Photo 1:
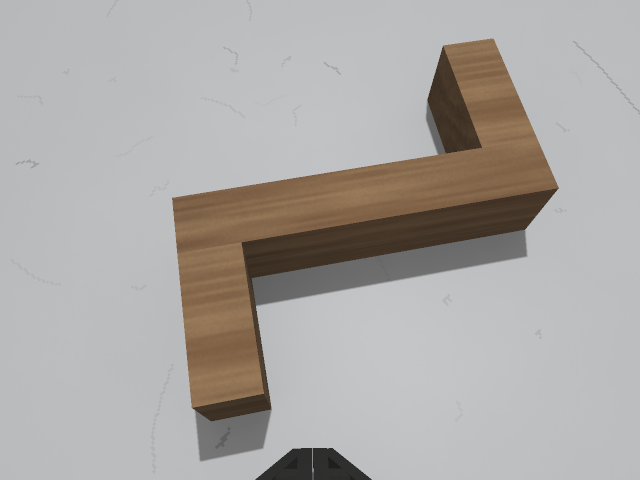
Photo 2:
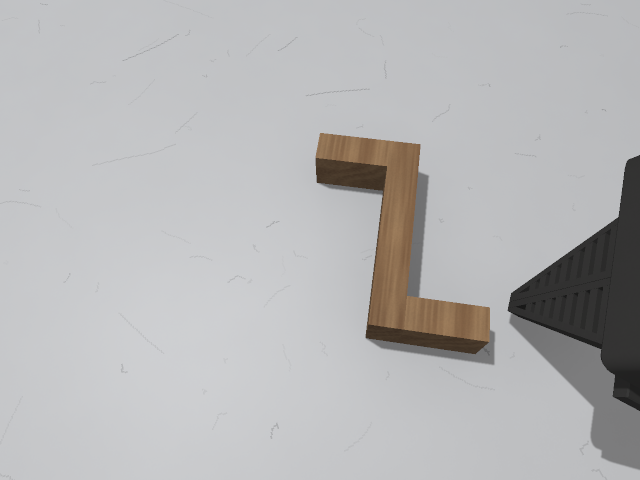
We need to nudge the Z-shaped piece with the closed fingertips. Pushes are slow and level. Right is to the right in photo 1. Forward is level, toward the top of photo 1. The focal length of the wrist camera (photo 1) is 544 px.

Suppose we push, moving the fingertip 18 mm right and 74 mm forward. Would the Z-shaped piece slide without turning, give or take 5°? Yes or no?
Yes
